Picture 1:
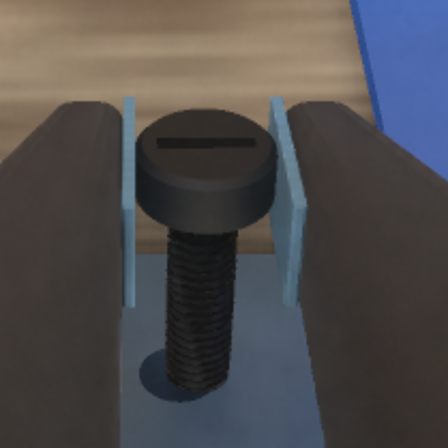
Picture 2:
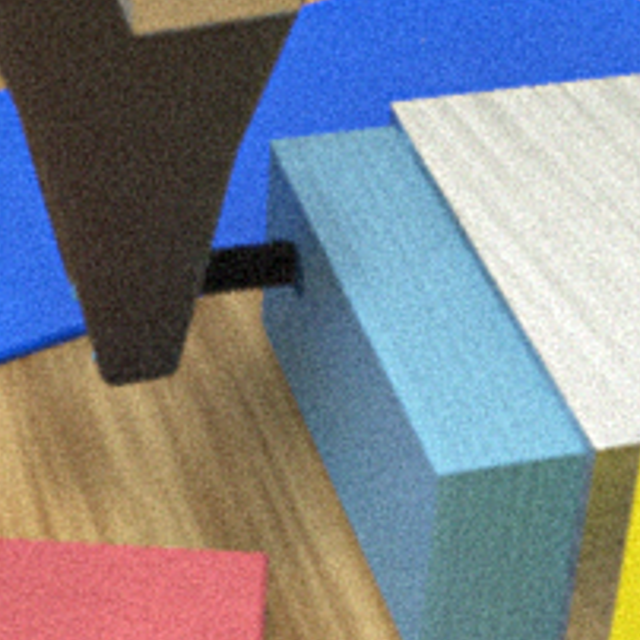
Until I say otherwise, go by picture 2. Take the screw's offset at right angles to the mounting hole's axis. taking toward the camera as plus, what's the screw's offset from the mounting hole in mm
-1 mm

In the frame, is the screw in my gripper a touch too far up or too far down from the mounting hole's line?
up
